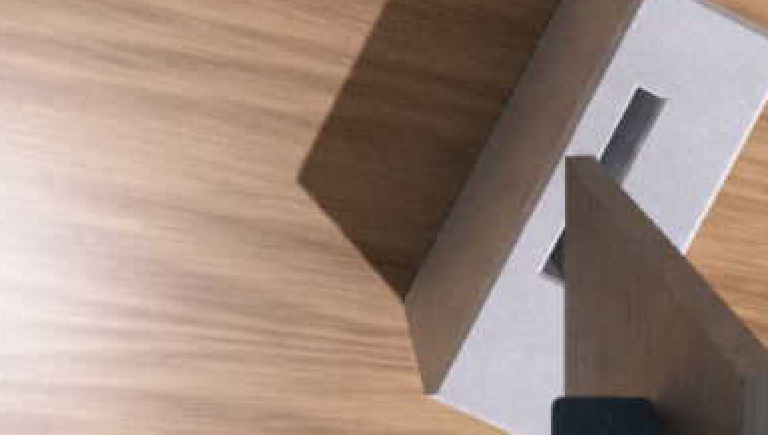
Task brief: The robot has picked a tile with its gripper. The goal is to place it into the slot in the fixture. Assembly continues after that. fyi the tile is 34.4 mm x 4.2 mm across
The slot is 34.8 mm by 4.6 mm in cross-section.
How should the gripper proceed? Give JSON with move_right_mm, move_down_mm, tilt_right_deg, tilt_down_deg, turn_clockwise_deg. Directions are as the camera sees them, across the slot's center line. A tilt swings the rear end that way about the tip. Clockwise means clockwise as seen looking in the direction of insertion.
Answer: {"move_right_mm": 11.1, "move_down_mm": -3.1, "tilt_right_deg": 0, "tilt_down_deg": 0, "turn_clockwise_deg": 28}
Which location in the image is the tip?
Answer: (578, 274)
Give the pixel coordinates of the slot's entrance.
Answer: (601, 186)
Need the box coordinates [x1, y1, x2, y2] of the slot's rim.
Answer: [540, 87, 663, 284]
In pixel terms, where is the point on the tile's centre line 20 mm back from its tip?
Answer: (612, 328)
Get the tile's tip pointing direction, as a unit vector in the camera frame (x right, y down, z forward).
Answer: [-0.10, -0.11, 0.99]
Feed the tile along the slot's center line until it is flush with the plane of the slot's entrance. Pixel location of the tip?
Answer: (535, 206)
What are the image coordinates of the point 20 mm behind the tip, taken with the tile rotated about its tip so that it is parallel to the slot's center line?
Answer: (612, 328)
